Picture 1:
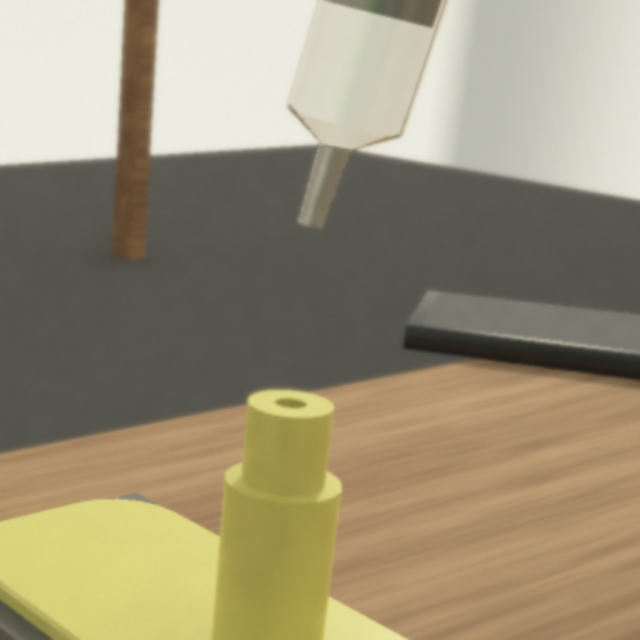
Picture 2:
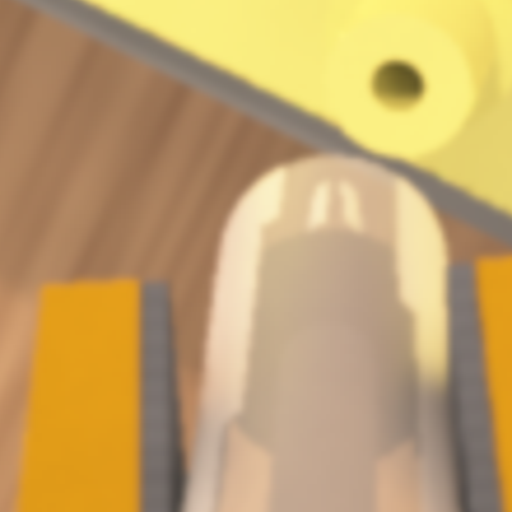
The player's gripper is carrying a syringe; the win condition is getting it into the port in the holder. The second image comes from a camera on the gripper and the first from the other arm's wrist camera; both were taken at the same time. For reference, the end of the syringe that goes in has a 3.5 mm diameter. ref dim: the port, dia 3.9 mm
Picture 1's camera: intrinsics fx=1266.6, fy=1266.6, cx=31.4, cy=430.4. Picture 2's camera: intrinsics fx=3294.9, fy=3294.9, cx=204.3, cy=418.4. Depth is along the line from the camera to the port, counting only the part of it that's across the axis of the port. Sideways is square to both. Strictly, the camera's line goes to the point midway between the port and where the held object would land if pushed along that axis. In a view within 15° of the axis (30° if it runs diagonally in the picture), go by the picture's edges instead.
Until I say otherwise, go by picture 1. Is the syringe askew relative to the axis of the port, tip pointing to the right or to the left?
Left

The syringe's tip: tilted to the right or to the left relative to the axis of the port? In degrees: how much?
Left, 12°

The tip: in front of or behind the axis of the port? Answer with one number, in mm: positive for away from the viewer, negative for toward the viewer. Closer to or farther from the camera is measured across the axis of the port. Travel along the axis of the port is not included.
0
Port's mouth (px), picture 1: (290, 403)
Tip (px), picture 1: (310, 225)
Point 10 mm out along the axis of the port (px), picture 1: (298, 323)
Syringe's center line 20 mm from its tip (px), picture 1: (366, 50)
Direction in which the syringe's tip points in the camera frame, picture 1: [-0.23, 0.90, 0.37]
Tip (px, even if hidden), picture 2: (335, 202)
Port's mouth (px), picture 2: (397, 85)
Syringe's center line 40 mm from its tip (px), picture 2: (325, 437)
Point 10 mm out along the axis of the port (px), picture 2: (369, 137)
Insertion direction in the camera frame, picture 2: [0.24, -0.43, 0.87]
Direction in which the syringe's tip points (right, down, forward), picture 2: [0.05, -0.37, 0.93]
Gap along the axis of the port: 22 mm
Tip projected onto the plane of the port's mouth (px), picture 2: (399, 84)
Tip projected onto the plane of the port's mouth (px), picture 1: (291, 403)
